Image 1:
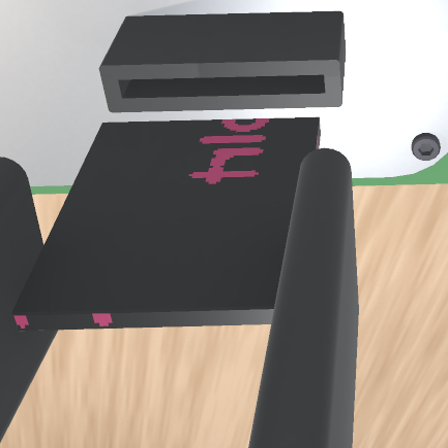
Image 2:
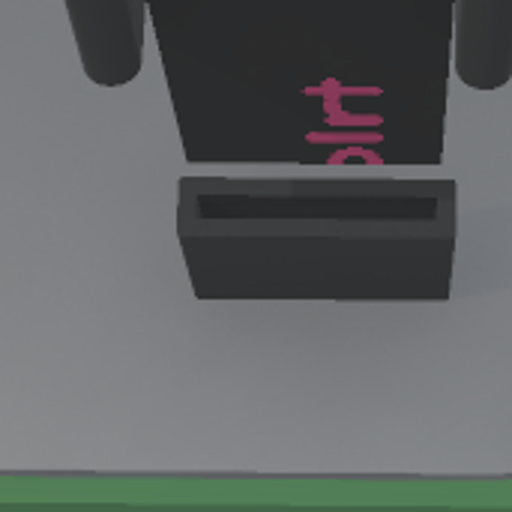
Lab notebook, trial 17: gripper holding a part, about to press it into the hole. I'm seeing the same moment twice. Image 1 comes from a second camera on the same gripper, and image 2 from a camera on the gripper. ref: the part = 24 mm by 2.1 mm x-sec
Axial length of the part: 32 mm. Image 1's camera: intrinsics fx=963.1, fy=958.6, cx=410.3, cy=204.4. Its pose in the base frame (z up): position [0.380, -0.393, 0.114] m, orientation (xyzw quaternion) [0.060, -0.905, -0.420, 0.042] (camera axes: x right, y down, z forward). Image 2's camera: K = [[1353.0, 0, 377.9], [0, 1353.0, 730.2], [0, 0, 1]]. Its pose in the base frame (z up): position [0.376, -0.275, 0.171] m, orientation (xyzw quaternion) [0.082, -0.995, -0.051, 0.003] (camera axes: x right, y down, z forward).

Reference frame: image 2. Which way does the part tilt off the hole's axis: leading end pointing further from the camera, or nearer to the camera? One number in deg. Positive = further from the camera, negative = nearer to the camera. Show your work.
Leading end at [314, 154]
20 mm back along its center line: [302, 11]
If it were straight, that would be at [302, 13]
The difference has a component of 1.7 px further from the camera
At about 11.4 px/mm, that's 1.7 / 11.4 = 0.1 mm
Its tail end leans asin(0.1 / 20) = 0° that way
Answer: 0
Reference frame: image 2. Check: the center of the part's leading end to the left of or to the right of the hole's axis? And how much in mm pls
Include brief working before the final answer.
Leading end at [314, 154], hole at [316, 207]
Gap along the axis ≈ 9.4 mm
Pushed straight in, it lands at [318, 207]
Its miss has a component of 1.9 px to the right
Scale that way ≈ 9.86 px/mm
Offset = 1.9 / 9.86 = 0.2 mm
Answer: 0.2 mm right
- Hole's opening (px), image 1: [222, 86]
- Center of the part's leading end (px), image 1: [212, 126]
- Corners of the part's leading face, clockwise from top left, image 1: [102, 121], [319, 116], [320, 132], [106, 137]
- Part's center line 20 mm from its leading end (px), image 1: [181, 234]
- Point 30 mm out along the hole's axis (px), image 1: [178, 239]
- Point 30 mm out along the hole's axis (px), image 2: [300, 7]
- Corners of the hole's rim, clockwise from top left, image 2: [196, 194], [437, 197], [437, 220], [196, 218]
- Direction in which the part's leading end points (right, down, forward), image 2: [0.00, 0.15, 0.99]
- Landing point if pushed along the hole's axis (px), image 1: [224, 86]
